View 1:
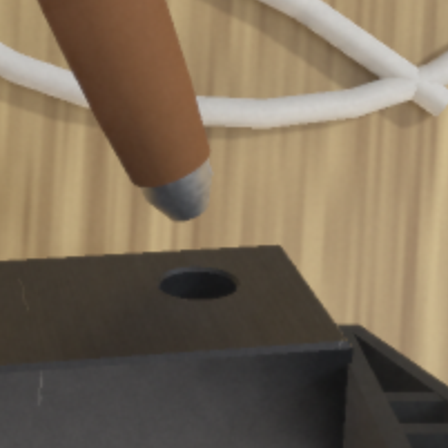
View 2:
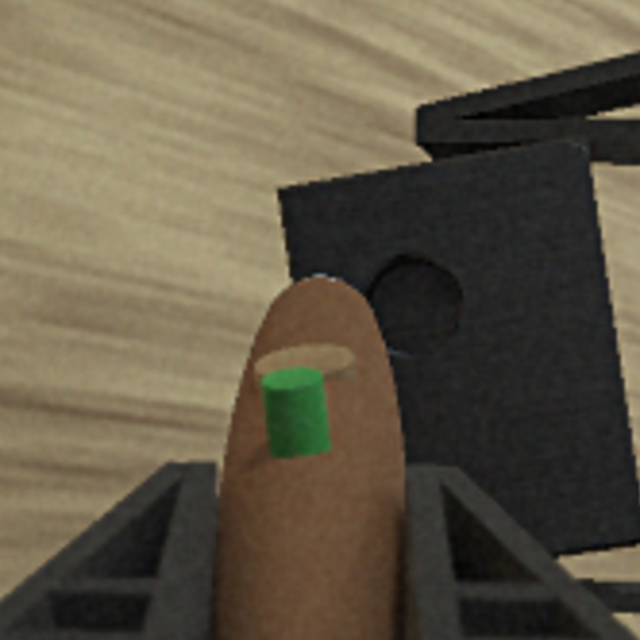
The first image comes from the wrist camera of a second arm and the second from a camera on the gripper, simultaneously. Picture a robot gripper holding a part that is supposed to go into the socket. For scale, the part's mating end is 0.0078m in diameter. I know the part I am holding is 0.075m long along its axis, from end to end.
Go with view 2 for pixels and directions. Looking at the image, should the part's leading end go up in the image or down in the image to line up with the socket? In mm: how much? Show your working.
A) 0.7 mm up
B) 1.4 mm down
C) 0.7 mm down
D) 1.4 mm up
Leading end at (320, 310), socket at (411, 305)
Gap along the axis ≈ 5.5 mm
Pushed straight in, it lands at (328, 315)
Its miss has a component of 8.9 px down in the image
Scale that way ≈ 11.89 px/mm
Offset = 8.9 / 11.89 = 0.7 mm
=> A
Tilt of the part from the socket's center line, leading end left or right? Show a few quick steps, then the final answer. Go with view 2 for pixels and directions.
Leading end at (320, 310)
50 mm back along its center line: (310, 548)
If it were straight, that would be at (225, 249)
The difference has a component of 77.0 px right
At about 16.02 px/mm, that's 77.0 / 16.02 = 4.8 mm
Its rear end leans asin(4.8 / 50) = 6° that way, so its leading end points left
=> left
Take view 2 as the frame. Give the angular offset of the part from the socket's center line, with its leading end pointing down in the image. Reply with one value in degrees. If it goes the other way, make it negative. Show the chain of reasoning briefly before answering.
Leading end at (320, 310)
50 mm back along its center line: (310, 548)
If it were straight, that would be at (225, 249)
The difference has a component of 297.0 px down in the image
At about 16.2 px/mm, that's 297.0 / 16.2 = 18.3 mm
Its rear end leans asin(18.3 / 50) = 21° that way, so its leading end points up in the image
=> -21
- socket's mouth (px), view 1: (198, 282)
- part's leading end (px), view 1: (189, 210)
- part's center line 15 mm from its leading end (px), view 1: (138, 87)
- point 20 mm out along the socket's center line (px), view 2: (391, 285)
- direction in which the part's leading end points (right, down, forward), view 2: [0.02, -0.39, 0.92]
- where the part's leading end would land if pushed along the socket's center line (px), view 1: (188, 257)
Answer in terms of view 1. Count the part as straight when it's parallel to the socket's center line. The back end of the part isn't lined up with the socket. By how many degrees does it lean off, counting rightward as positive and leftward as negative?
-21°
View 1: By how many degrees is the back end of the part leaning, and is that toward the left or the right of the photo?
21°, toward the left.
